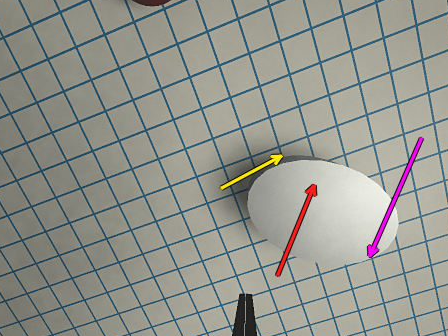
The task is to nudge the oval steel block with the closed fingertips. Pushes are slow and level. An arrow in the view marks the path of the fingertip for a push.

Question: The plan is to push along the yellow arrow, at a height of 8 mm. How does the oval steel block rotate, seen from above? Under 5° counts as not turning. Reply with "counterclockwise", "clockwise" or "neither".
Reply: clockwise
